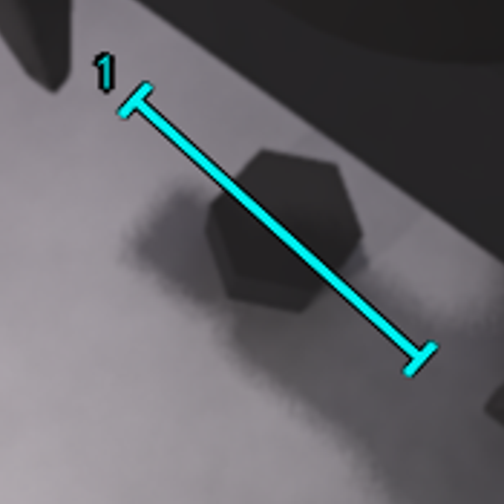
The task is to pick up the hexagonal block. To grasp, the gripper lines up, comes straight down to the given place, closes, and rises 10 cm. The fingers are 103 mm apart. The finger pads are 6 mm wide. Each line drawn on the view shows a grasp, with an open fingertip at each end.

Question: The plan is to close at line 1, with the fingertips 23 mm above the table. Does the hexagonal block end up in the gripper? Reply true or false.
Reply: true
